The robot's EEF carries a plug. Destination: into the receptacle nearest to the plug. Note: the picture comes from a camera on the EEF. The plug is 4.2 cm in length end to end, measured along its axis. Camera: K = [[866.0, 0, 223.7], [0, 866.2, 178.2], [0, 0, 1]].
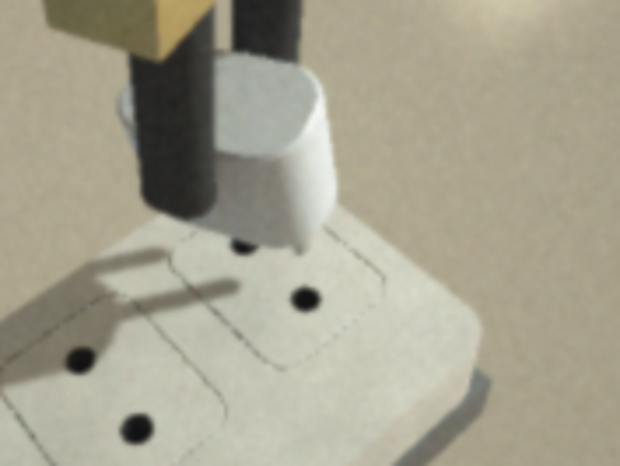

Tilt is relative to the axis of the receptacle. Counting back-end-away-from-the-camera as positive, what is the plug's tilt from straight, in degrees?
-4.6 degrees

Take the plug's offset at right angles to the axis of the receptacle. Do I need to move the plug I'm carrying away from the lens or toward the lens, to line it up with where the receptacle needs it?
I need to move it toward the lens.

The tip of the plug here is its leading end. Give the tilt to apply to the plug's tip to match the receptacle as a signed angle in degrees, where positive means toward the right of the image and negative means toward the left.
-6.3°

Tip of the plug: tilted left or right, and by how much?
Right by 6.3°

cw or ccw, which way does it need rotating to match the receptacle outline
cw

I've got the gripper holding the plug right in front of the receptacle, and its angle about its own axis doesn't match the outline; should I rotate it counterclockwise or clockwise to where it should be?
Rotate it 24.3° clockwise.

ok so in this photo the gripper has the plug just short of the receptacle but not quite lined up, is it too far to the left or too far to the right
too far to the left
